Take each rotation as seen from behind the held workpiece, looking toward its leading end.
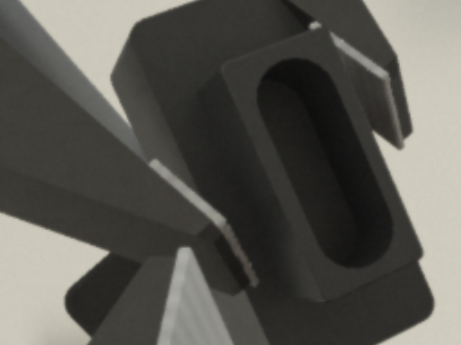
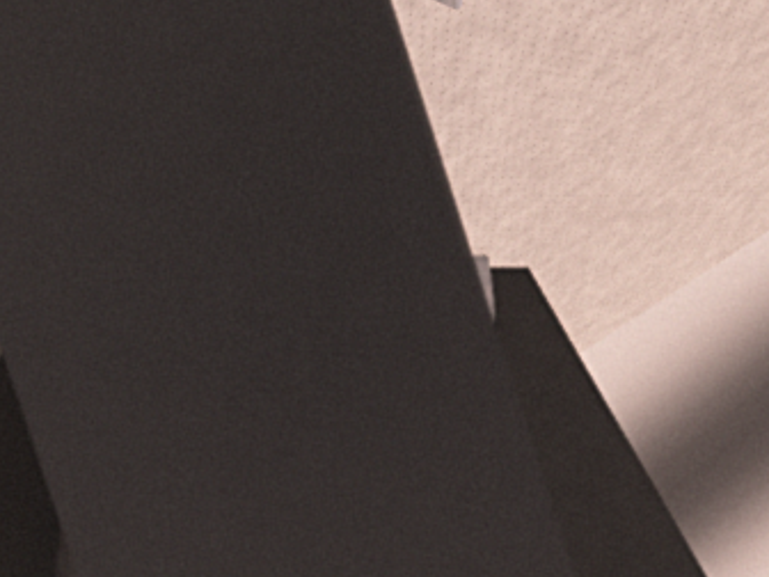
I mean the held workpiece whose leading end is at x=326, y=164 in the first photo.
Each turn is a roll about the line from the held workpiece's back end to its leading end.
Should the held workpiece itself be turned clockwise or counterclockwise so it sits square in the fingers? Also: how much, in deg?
clockwise, 18°
